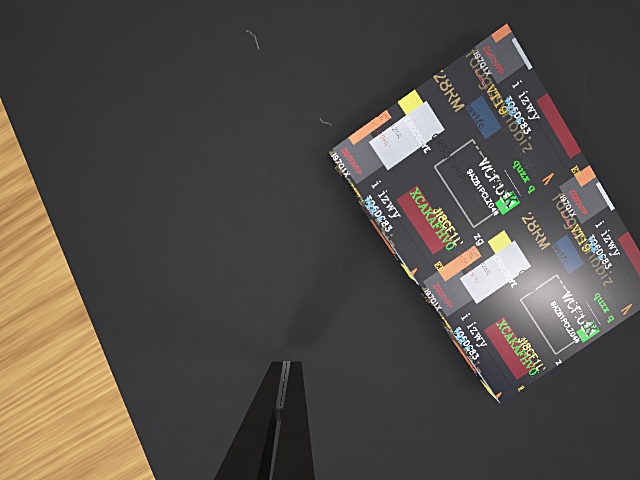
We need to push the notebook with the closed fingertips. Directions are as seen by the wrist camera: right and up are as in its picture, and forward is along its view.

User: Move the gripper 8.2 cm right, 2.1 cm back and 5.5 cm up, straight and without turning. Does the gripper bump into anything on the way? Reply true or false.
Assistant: false
